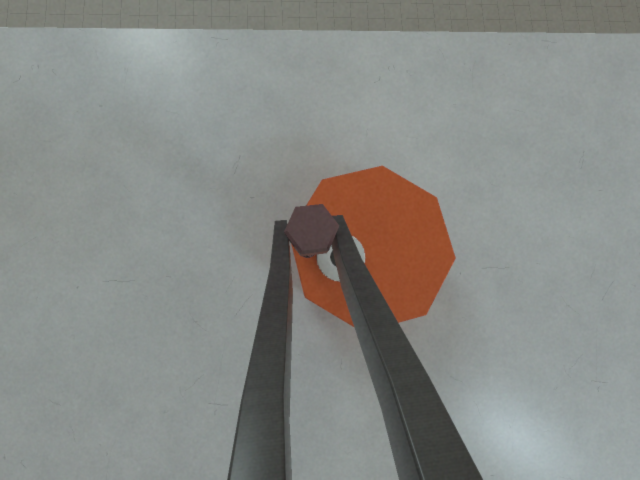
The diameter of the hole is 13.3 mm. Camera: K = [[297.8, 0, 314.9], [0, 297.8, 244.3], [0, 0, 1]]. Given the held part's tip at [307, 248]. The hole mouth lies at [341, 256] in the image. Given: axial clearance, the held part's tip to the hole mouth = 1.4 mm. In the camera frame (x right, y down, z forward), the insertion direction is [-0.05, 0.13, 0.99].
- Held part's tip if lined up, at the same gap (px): [341, 256]
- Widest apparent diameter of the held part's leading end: 19 px
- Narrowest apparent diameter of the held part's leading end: 19 px
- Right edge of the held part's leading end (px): [317, 248]

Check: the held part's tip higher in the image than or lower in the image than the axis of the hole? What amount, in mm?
Higher, 4.9 mm

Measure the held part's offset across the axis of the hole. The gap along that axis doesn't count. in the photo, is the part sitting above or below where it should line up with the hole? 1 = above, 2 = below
1
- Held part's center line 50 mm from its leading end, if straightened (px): [310, 235]

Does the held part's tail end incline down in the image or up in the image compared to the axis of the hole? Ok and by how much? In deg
0°
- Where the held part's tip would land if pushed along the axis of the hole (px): [307, 248]
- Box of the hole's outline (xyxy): [330, 246, 352, 267]
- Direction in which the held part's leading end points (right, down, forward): [-0.05, 0.13, 0.99]
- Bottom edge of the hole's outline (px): [341, 267]
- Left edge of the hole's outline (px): [330, 256]
